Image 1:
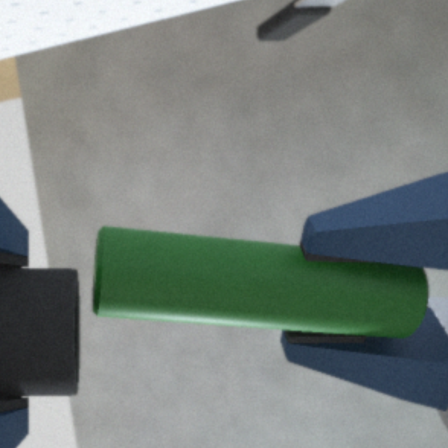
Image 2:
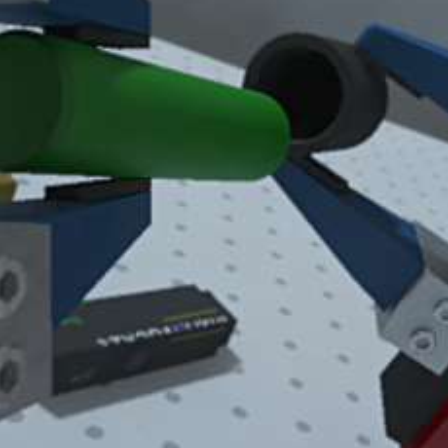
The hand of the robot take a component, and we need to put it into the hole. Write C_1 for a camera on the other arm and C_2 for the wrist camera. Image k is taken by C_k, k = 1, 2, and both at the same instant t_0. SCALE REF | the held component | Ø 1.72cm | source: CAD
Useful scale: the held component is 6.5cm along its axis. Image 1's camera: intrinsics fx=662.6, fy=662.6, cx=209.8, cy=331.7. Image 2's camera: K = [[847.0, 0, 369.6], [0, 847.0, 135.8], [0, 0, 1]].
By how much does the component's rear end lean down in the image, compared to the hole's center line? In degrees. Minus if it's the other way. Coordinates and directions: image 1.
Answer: 4
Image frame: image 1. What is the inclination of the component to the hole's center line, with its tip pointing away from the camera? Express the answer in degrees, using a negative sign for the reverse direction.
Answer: -3
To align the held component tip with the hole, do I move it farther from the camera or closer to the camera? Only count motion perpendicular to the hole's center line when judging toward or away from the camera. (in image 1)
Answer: closer
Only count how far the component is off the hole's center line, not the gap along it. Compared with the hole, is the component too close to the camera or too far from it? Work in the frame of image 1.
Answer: Too far
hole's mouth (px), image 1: (77, 332)
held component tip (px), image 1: (94, 270)
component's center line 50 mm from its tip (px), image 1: (341, 291)
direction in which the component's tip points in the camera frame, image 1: [-0.98, -0.07, -0.21]
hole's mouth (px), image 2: (296, 93)
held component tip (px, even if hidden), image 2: (250, 137)
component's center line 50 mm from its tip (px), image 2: (88, 112)
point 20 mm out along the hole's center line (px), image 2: (252, 90)
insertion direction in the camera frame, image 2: [0.29, -0.02, 0.96]
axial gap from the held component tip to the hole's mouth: 3.2 mm
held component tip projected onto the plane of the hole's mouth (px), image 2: (257, 136)
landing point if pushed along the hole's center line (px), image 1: (77, 270)
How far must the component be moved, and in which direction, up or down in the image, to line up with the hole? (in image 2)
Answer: 8.2 mm up
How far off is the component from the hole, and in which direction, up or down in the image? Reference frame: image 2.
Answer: 8.2 mm down
